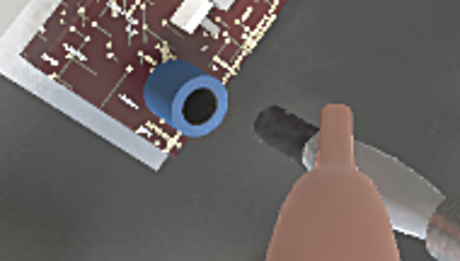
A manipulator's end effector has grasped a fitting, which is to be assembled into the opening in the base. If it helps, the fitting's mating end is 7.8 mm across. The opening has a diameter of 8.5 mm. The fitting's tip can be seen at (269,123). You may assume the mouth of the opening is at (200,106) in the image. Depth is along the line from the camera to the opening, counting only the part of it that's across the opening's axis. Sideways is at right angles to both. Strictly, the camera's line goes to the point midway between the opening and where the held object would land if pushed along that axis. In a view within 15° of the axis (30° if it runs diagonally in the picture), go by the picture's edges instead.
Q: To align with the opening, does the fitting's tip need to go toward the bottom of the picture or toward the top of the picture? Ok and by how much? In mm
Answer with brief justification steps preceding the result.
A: Tip at (269,123), opening at (200,106)
Gap along the axis ≈ 25.5 mm
Pushed straight in, it lands at (208,86)
Its miss has a component of 21.5 px toward the top of the picture
Scale that way ≈ 4.57 px/mm
Offset = 21.5 / 4.57 = 4.7 mm
=> 4.7 mm down
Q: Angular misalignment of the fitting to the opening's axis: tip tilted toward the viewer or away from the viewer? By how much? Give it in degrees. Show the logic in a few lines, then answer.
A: Tip at (269,123)
50 mm back along its center line: (448,225)
If it were straight, that would be at (440,227)
The difference has a component of 6.1 px away from the viewer
At about 4.02 px/mm, that's 6.1 / 4.02 = 1.5 mm
Its tail end leans asin(1.5 / 50) = 2° that way, so its tip points toward the viewer
=> 2° toward
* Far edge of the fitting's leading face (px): (281,131)
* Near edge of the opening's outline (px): (186,98)
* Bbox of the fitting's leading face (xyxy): [253, 105, 285, 141]
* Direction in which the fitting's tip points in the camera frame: [-0.64, -0.20, 0.75]
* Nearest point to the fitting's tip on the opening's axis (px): (261,146)
